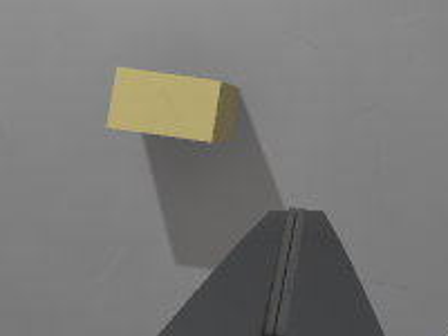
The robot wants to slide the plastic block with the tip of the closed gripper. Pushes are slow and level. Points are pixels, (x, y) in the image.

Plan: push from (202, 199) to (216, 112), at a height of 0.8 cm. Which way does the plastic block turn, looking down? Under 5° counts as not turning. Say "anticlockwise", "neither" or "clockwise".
anticlockwise
